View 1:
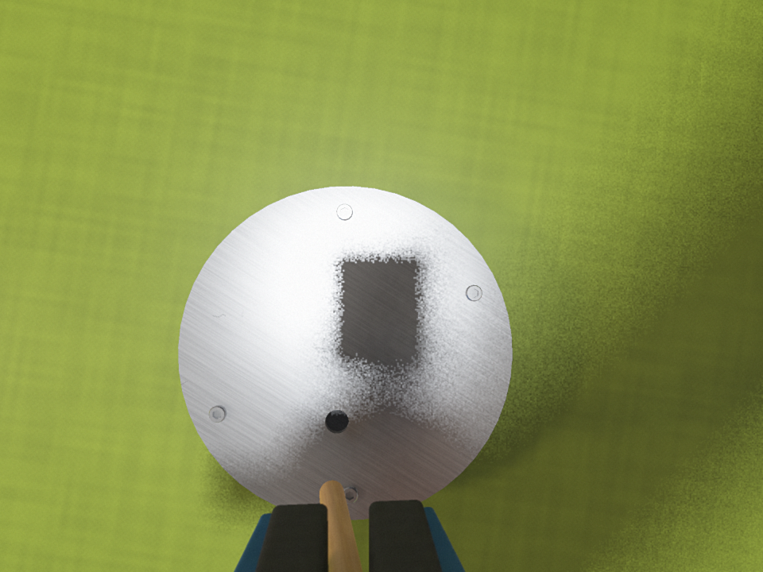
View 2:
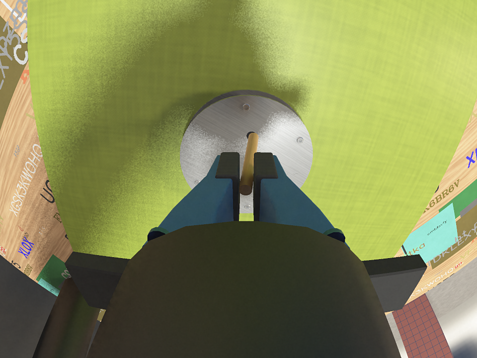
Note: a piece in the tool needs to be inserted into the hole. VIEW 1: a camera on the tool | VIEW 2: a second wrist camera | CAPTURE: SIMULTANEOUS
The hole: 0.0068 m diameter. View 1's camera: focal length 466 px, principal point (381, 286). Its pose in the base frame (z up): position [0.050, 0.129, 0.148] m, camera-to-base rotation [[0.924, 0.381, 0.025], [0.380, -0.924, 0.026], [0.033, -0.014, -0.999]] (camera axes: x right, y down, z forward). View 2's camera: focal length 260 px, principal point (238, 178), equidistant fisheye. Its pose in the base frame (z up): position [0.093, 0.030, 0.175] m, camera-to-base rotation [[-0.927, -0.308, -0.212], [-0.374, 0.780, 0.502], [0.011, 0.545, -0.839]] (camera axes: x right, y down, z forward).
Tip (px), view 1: (331, 492)
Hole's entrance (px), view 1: (336, 421)
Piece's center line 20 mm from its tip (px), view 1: (337, 530)
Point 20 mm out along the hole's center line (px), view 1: (331, 444)
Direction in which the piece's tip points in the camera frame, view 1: [-0.16, 0.07, 0.98]
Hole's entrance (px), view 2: (251, 136)
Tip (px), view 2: (253, 137)
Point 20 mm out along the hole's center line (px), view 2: (253, 149)
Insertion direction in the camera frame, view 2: [-0.01, -0.54, 0.84]
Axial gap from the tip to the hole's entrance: 24.3 mm
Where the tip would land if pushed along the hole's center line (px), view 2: (251, 122)
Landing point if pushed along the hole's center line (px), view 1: (337, 456)
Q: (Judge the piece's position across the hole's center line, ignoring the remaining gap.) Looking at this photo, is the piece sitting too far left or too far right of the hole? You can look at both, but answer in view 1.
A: It's sitting too far right.
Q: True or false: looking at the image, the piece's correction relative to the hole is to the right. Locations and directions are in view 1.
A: False
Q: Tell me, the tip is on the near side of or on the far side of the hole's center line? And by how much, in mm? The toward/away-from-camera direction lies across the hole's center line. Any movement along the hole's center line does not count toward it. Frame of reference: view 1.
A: 9.7 mm to the far side
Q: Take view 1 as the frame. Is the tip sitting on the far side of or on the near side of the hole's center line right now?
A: Far side
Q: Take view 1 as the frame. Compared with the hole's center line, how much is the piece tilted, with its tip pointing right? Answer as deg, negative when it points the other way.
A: -6.7
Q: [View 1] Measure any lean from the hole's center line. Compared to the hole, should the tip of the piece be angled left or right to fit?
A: Right.
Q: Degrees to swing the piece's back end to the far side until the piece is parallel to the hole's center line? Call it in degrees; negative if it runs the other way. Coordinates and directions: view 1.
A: 4.8
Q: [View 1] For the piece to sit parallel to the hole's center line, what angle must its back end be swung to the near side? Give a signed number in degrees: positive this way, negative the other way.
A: -4.8
